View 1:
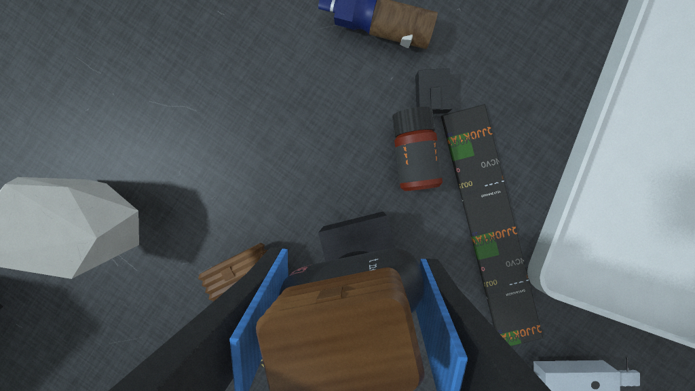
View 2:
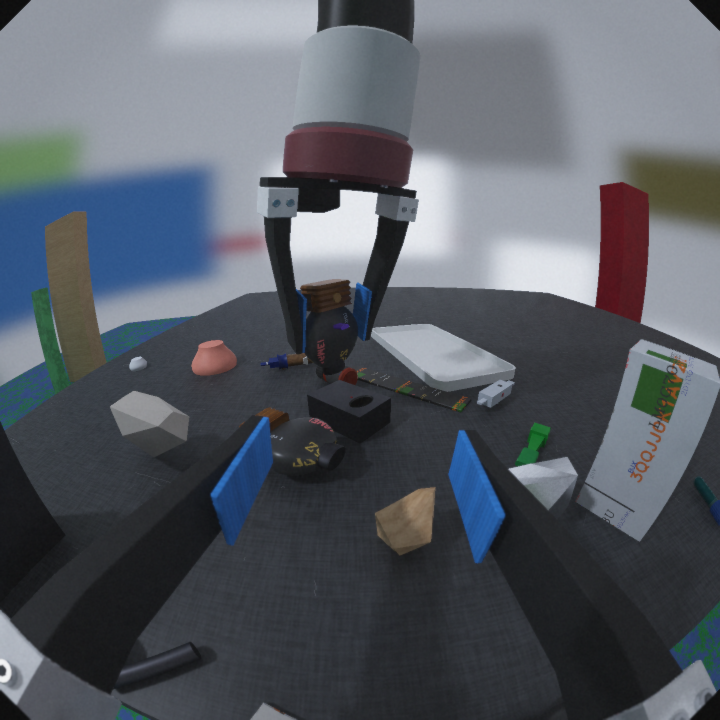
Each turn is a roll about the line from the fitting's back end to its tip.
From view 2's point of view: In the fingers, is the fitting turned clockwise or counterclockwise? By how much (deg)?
counterclockwise, 17 degrees
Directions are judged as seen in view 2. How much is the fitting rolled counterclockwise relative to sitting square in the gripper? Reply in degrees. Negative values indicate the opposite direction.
17
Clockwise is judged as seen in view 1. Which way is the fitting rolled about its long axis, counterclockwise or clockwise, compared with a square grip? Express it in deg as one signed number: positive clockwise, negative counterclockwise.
-17
